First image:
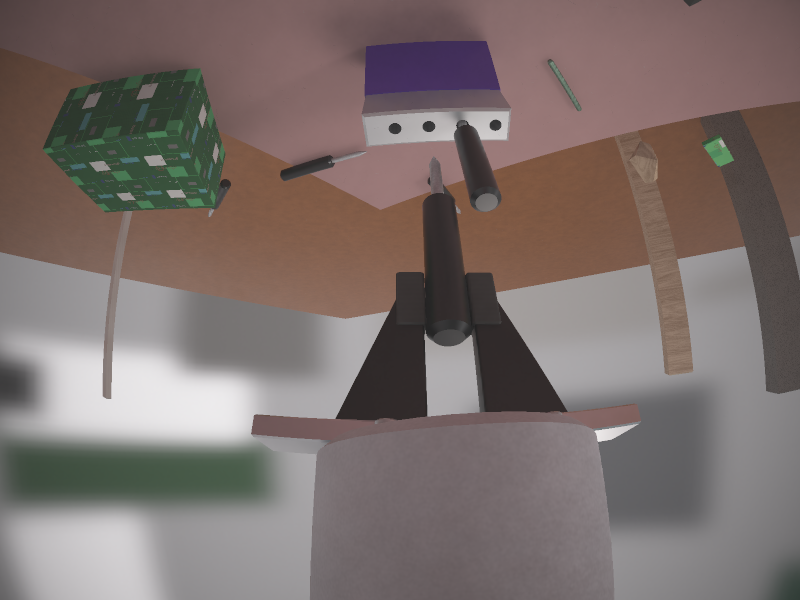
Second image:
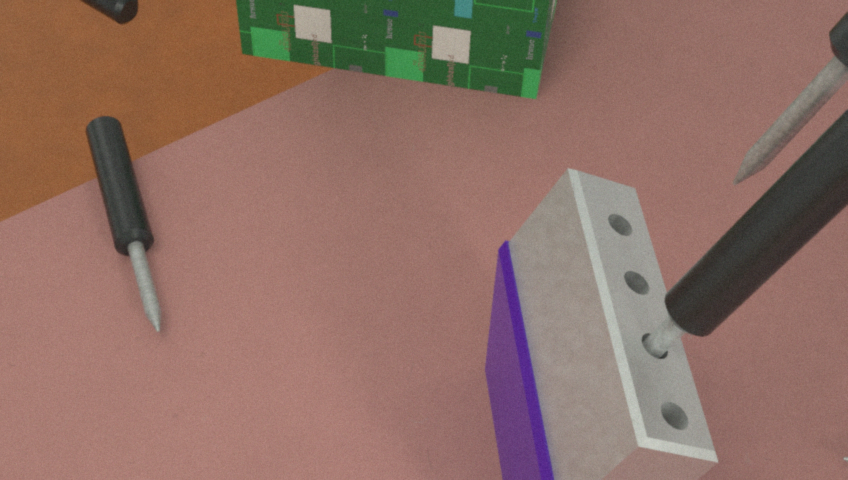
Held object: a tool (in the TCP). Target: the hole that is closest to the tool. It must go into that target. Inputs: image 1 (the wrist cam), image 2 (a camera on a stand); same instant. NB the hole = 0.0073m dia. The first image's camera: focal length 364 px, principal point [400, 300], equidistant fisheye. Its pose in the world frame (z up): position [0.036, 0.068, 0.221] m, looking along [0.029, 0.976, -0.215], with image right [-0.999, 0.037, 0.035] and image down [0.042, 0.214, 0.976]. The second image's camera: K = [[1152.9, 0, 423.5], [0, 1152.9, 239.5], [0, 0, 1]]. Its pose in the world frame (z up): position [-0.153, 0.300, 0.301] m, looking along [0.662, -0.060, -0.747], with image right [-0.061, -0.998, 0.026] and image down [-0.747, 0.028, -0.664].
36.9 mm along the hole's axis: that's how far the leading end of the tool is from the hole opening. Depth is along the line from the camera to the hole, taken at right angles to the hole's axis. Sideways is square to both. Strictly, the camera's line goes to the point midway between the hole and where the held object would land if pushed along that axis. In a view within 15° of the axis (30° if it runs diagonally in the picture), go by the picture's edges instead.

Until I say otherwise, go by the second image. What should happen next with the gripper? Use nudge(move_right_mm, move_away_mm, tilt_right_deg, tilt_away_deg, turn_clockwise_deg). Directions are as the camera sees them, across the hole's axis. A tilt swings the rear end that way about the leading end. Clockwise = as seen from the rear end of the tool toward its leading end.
nudge(-0.6, -0.5, 1, -1, 0)
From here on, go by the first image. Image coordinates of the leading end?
[433, 156]
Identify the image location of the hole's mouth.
[428, 126]
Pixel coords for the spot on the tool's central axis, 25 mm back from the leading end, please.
[436, 185]
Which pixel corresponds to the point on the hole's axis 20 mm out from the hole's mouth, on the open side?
[431, 142]
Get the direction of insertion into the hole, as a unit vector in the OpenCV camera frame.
[0.00, -0.79, 0.61]
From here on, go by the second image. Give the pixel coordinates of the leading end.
[733, 184]
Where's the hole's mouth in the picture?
[636, 282]
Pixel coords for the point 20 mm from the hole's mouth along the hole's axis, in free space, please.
[685, 230]
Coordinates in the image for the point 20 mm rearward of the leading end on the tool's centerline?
[792, 121]
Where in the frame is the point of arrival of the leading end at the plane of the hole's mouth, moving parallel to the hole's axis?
[639, 283]
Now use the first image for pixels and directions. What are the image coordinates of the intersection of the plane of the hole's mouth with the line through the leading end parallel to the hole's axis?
[428, 125]
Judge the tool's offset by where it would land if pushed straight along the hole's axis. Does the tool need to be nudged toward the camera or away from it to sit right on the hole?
Away from it
